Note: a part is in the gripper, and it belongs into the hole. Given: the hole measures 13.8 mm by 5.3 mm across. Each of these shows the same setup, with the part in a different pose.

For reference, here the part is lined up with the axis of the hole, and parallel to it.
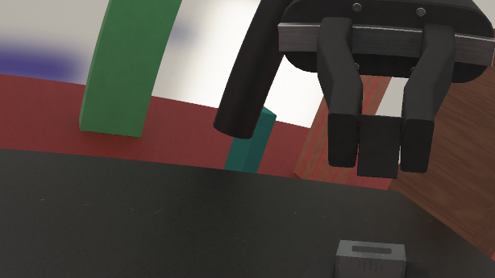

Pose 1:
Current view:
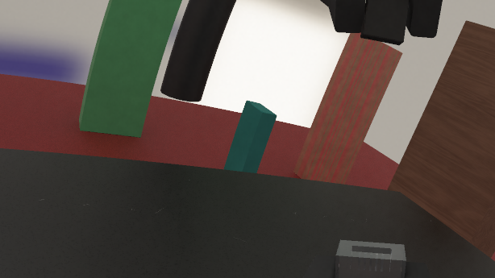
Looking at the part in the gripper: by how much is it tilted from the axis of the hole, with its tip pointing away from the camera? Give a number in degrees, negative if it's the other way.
-9
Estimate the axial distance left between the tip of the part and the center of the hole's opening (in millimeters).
69 mm

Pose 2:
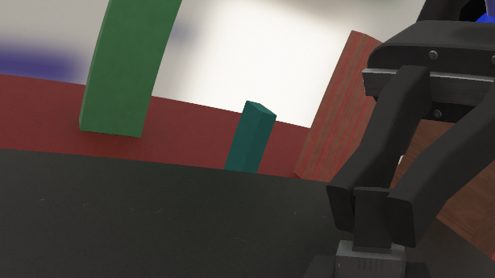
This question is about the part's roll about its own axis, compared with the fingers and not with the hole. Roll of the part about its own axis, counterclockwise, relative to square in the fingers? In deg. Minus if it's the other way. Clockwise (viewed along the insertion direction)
+26
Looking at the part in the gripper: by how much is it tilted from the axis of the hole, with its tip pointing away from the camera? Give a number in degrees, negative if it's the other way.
0
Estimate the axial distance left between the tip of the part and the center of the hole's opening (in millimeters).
2 mm

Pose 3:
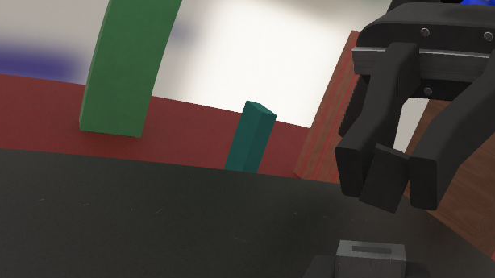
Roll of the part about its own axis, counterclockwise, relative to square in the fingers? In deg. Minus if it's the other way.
+17
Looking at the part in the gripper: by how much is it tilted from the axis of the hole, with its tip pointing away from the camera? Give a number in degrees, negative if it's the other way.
+11
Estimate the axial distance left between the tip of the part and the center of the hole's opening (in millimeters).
15 mm

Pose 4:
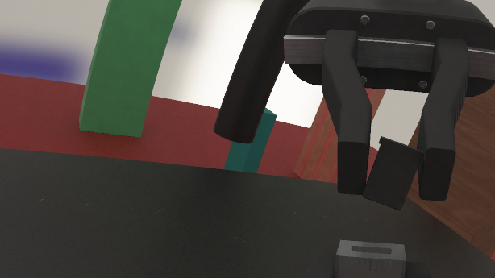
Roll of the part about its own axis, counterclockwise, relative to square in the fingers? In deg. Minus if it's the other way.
0
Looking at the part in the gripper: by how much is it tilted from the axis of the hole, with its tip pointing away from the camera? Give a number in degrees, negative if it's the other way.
-1
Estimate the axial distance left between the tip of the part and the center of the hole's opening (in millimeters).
18 mm

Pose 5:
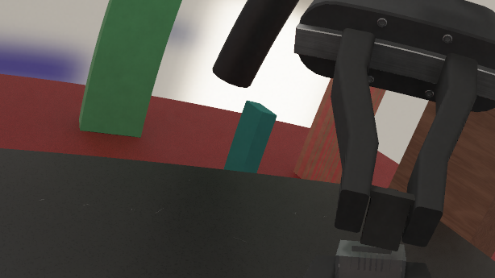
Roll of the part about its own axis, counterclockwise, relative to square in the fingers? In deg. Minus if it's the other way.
0
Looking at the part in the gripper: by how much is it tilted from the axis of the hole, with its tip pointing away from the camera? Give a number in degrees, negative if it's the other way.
+8
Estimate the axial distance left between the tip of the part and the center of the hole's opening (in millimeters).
2 mm

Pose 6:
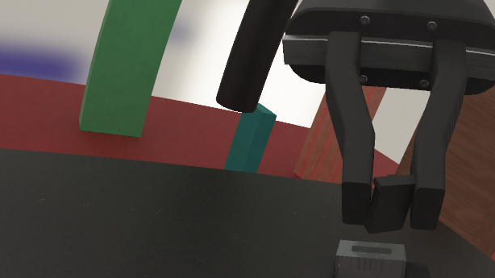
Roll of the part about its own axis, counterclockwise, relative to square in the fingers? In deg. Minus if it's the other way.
+29
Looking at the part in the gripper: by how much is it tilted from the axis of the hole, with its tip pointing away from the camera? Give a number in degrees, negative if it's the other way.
+19
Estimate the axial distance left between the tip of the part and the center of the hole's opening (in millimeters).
8 mm
